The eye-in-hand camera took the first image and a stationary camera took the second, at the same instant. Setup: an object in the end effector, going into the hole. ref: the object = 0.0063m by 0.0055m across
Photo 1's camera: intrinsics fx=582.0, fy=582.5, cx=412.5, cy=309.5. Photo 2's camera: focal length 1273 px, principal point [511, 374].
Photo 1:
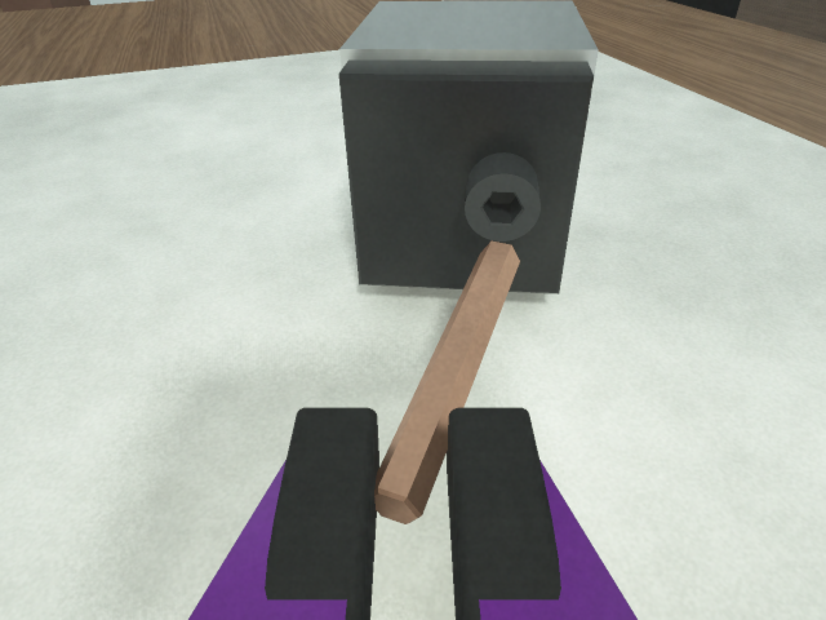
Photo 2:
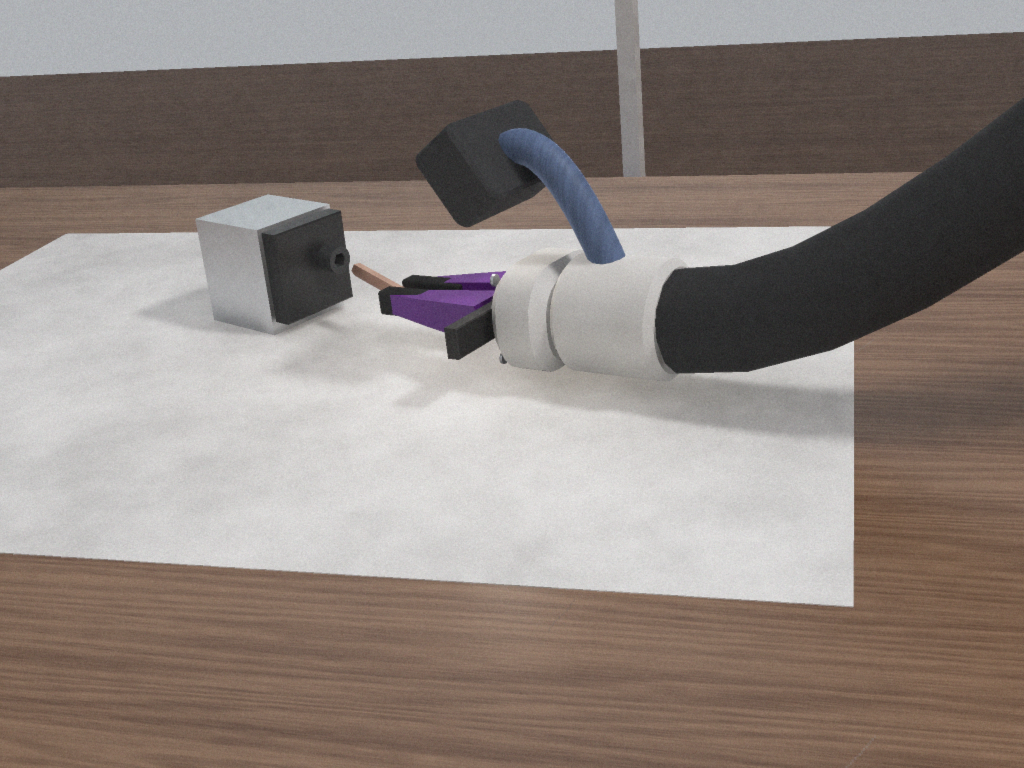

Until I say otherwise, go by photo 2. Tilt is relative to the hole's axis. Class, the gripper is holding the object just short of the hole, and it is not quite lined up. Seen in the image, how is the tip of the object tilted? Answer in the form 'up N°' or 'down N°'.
up 11°
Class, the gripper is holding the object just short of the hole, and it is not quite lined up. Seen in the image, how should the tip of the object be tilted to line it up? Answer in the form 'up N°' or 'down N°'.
down 11°
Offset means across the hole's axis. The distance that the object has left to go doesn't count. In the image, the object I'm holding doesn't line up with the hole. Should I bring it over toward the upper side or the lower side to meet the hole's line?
upper
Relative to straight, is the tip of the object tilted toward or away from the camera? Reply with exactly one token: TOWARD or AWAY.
AWAY
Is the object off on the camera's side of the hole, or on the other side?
the other side
